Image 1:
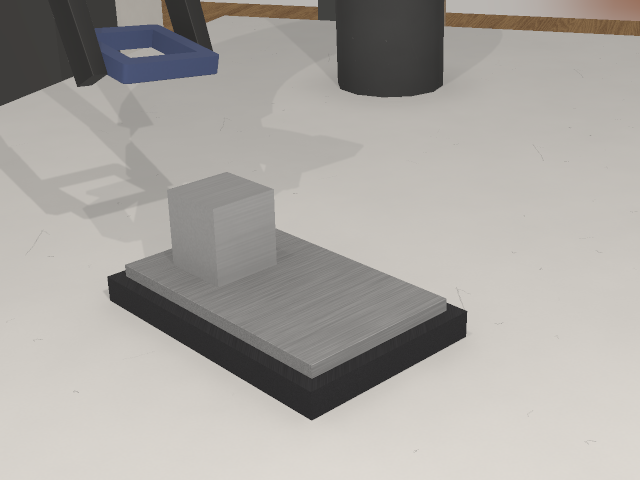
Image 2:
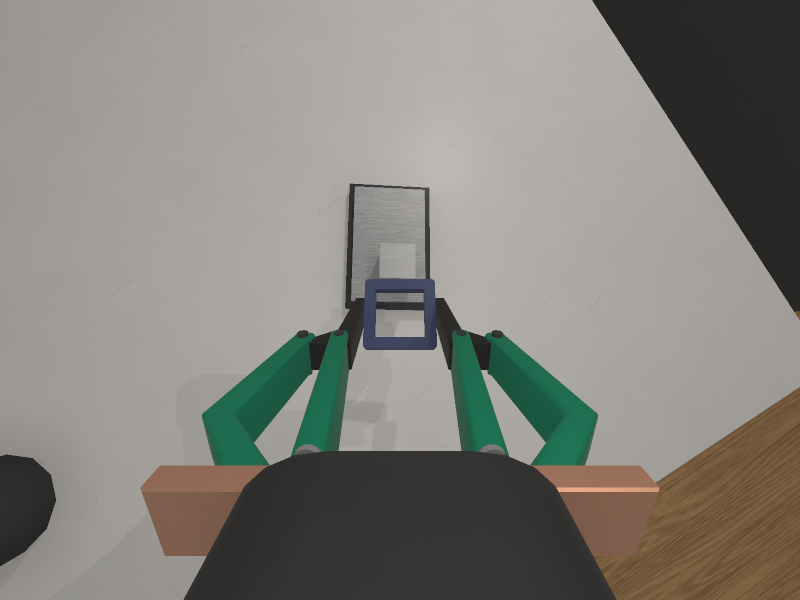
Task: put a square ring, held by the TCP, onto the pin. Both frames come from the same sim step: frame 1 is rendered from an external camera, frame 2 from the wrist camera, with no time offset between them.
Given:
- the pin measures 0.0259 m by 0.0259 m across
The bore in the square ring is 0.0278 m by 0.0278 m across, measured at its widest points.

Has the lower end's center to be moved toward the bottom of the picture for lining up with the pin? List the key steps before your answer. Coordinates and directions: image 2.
Lower end at (399,315), pin at (397,260)
Gap along the axis ≈ 37.1 mm
Pushed straight on, it lands at (395,321)
Its miss has a component of 60.9 px toward the bottom of the picture
Scale that way ≈ 1.38 px/mm
Offset = 60.9 / 1.38 = 44.1 mm
Answer: no
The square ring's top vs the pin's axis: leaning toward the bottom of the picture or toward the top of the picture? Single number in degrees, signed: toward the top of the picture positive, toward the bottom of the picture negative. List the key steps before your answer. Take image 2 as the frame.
Lower end at (399,315)
10 mm back along its center line: (399,310)
If it were straight, that would be at (401,313)
The difference has a component of 2.8 px toward the top of the picture
At about 1.82 px/mm, that's 2.8 / 1.82 = 1.5 mm
Its top leans asin(1.5 / 10) = 9° that way, so its lower end points toward the bottom of the picture
Answer: 9
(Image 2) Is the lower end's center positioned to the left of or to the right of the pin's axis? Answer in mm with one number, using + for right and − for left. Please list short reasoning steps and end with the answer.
Lower end at (399,315), pin at (397,260)
Gap along the axis ≈ 37.1 mm
Pushed straight on, it lands at (395,321)
Its miss has a component of 2.0 px left
Scale that way ≈ 1.4 px/mm
Offset = 2.0 / 1.4 = 1.4 mm
Answer: -1.4
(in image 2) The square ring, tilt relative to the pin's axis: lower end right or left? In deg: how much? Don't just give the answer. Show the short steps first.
Lower end at (399,315)
10 mm back along its center line: (399,310)
If it were straight, that would be at (401,313)
The difference has a component of 1.5 px left
At about 1.82 px/mm, that's 1.5 / 1.82 = 0.8 mm
Its top leans asin(0.8 / 10) = 5° that way, so its lower end points right
Answer: right, 5°
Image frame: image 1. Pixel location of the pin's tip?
(220,189)
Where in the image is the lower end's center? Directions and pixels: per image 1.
(141,61)
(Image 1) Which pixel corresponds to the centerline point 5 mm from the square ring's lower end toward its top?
(142,48)
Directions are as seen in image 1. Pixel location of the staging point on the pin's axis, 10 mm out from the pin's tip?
(218,161)
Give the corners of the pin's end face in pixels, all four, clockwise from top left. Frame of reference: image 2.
(379,242), (415,244), (415,278), (379,277)
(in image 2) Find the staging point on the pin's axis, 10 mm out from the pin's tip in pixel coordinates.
(398,256)
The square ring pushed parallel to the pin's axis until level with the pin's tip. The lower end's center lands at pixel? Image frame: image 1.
(150,160)
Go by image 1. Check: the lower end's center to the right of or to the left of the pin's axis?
left
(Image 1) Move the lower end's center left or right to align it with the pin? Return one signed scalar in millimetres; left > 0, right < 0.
-23.9
